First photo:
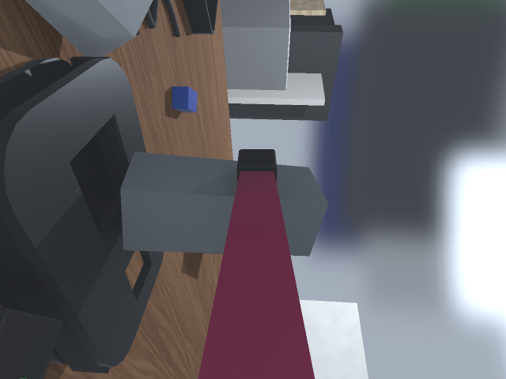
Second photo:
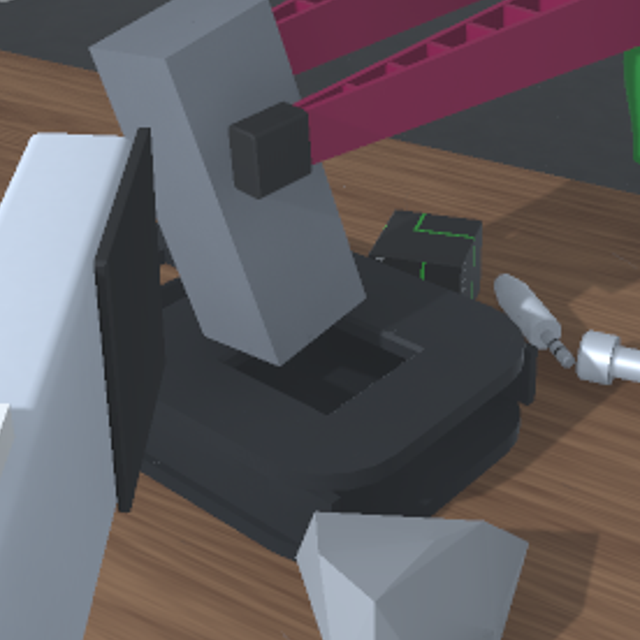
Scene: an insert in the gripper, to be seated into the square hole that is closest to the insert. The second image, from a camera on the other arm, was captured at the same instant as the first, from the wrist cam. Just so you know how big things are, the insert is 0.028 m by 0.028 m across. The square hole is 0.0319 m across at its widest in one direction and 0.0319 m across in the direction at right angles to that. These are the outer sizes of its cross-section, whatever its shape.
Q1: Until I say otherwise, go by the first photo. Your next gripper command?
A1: Tilt the insert's back end 15 deg toward the camera, pivoting on its tip. Roll it 5 deg counterclockwise, as seen from its back end. Move the insert 9 mm up in the image and 7 mm toward the camera. Then slide it straight in.
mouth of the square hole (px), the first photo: (108, 175)
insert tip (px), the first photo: (129, 199)
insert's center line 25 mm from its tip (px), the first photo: (193, 203)
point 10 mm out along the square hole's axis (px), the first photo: (134, 176)
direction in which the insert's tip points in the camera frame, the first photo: [-0.98, -0.07, -0.20]
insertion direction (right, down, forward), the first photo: [-1.00, -0.04, 0.06]
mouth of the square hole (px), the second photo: (320, 353)
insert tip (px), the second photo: (284, 317)
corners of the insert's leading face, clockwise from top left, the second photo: (204, 335), (288, 272), (366, 297), (279, 366)
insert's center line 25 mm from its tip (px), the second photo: (251, 226)
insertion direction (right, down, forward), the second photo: [0.03, 0.89, 0.45]
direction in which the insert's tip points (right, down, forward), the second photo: [0.29, 0.85, 0.44]
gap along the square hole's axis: 5 mm
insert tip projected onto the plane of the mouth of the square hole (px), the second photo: (285, 336)
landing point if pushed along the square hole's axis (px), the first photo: (116, 198)
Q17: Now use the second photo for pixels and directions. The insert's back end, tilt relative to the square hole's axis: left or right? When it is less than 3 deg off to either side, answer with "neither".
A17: left
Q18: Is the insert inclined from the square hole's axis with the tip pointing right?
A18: yes
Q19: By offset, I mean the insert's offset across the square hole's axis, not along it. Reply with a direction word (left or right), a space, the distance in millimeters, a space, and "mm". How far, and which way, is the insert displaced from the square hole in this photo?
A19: left 8 mm
